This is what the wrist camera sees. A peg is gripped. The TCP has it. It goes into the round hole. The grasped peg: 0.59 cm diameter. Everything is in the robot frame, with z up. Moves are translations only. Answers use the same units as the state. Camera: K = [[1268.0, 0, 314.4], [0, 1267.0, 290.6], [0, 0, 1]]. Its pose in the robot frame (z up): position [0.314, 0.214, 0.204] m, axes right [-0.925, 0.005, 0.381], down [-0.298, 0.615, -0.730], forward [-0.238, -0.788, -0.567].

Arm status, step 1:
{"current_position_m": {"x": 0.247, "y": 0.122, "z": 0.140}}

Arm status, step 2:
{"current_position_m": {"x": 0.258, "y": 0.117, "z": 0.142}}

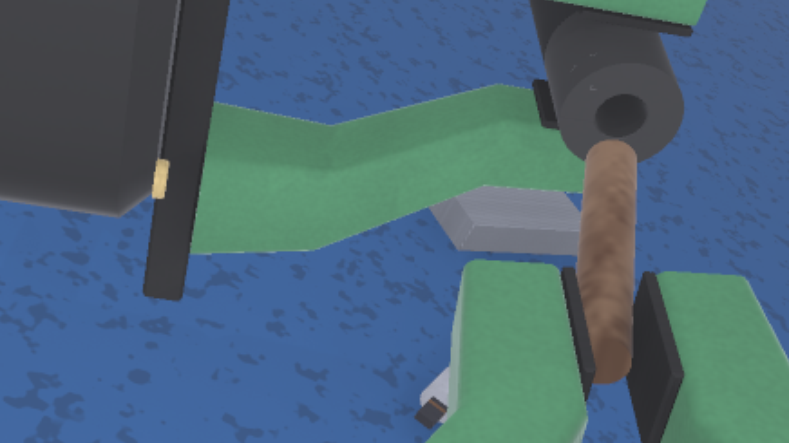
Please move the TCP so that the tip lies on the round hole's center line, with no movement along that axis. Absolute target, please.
{"x": 0.255, "y": 0.117, "z": 0.143}
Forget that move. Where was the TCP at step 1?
{"x": 0.247, "y": 0.122, "z": 0.140}
